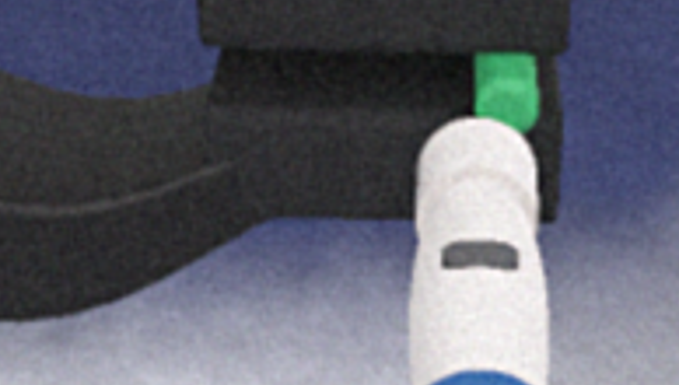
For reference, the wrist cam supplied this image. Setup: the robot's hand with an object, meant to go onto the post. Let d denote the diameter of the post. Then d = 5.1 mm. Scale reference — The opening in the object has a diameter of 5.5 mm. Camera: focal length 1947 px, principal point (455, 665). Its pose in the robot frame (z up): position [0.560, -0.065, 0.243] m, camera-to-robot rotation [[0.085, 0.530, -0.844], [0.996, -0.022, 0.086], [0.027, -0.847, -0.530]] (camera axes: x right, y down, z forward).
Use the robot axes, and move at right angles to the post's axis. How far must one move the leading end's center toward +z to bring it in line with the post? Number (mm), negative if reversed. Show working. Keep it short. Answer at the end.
Move to the right ≈ 2.6 mm, along [0.09, 0.99, 0.07]
Move away from the viewer ≈ -1.3 mm, along [-0.09, 0.08, -0.99]
z: 2.6 × 0.07 + -1.3 × -0.99 = 1.5 mm
Answer: 1.5
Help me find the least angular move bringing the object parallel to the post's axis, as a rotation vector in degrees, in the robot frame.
[0, -4, 0]
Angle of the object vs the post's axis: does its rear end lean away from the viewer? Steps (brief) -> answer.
If it were straight, the object would be seen about 23° from end-on
It's seen about 27° from end-on
Its rear end leans 27 - 23 = 4° away from the viewer, so its leading end points toward the viewer
Answer: Yes
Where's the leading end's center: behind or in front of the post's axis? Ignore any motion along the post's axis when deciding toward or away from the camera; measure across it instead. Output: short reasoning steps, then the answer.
Leading end at (476, 171), post at (506, 112)
Gap along the axis ≈ 8.4 mm
Pushed straight on, it lands at (475, 129)
Its miss has a component of 15.9 px away from the viewer
Scale that way ≈ 11.85 px/mm
Offset = 15.9 / 11.85 = 1.3 mm
Answer: Behind
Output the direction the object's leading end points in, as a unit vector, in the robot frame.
[-0.98, 0.08, 0.16]
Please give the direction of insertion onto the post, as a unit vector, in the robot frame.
[-0.99, 0.08, 0.10]
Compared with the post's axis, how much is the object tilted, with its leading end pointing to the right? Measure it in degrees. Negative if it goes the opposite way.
0
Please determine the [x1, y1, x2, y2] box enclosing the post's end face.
[485, 91, 528, 132]
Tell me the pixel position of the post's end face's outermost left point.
(485, 113)
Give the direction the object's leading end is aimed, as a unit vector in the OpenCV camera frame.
[0.00, -0.66, 0.75]
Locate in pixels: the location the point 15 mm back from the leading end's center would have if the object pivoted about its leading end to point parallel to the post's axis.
(477, 257)
